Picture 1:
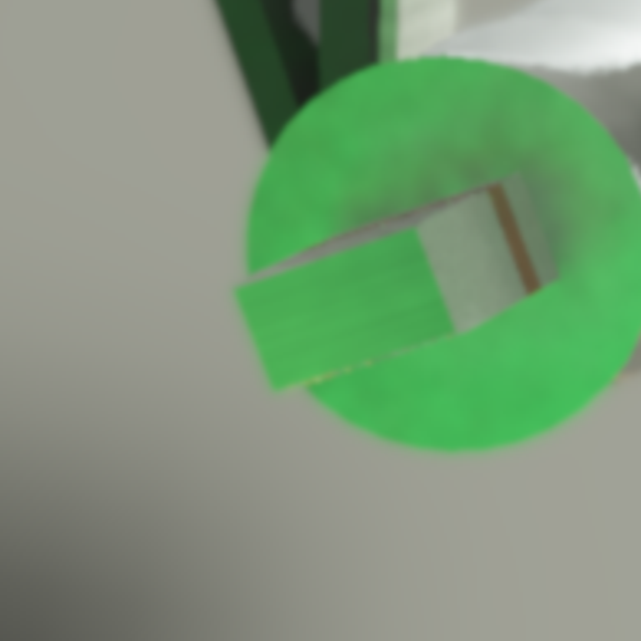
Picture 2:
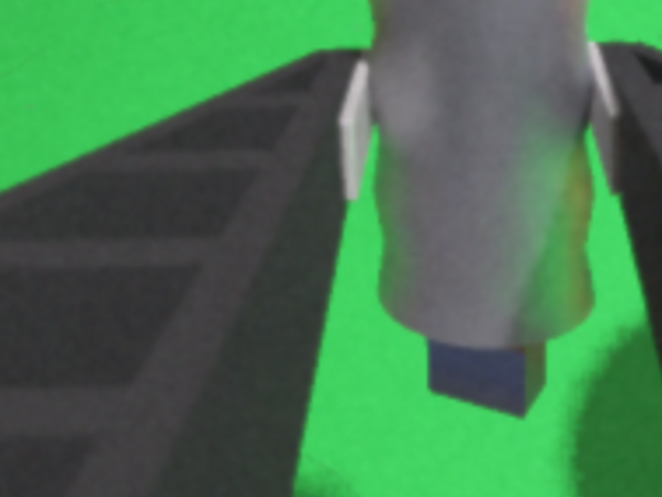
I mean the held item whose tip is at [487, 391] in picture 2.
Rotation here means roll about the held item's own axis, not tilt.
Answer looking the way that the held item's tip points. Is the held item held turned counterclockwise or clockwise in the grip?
Clockwise
